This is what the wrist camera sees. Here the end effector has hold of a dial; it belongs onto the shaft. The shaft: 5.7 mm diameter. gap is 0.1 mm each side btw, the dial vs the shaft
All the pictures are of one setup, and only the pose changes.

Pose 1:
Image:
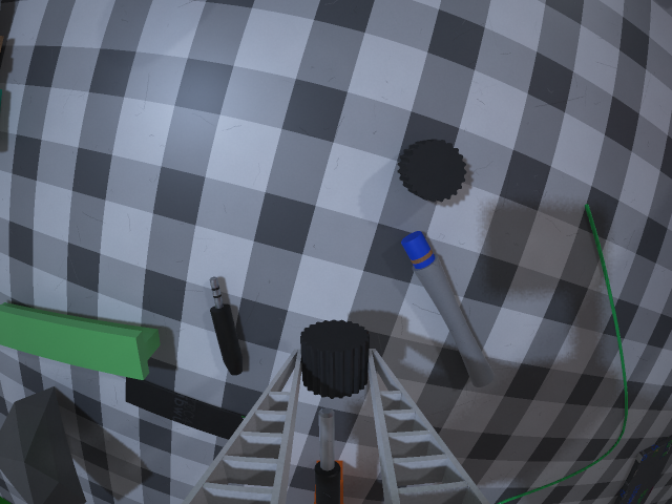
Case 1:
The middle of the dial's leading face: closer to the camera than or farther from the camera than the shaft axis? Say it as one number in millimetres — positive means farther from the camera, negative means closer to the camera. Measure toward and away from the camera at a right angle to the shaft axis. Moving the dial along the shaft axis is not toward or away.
4.3
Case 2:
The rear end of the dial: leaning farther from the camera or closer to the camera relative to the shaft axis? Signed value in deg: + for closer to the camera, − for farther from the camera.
1
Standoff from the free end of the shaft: 11.1 mm

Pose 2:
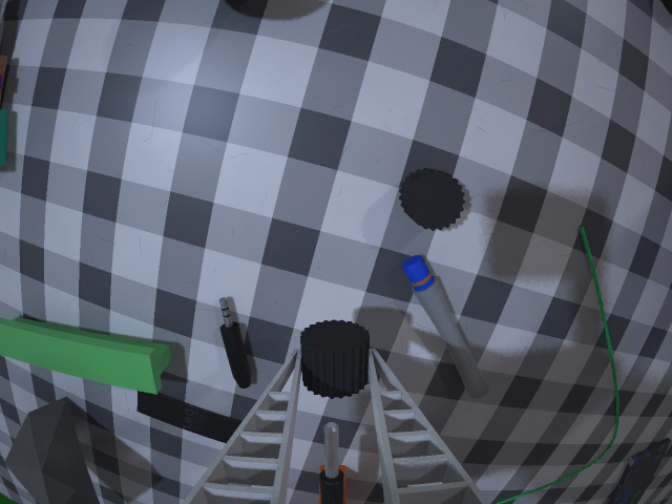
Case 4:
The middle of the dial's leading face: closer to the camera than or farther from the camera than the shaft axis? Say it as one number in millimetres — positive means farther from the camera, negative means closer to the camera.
-0.9
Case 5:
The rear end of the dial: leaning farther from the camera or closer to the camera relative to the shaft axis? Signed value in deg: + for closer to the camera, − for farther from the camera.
0
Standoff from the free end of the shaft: 22.9 mm

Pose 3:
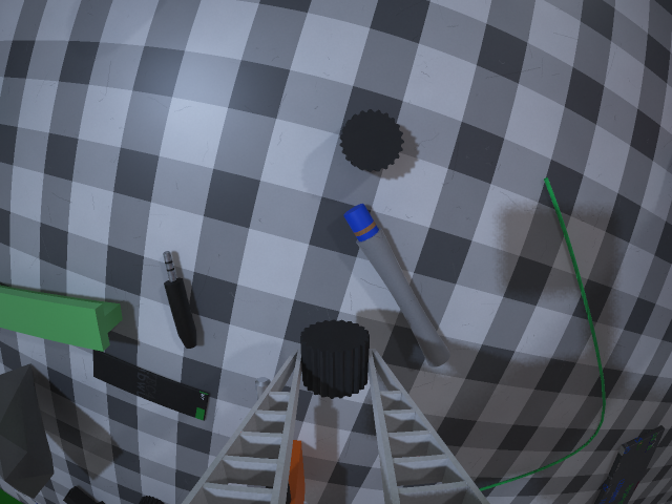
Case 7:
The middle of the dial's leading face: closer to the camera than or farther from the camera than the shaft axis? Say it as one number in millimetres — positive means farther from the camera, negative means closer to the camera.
-3.5
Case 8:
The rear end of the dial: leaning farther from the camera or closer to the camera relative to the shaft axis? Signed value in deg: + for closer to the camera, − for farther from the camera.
0
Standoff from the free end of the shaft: 1.1 mm
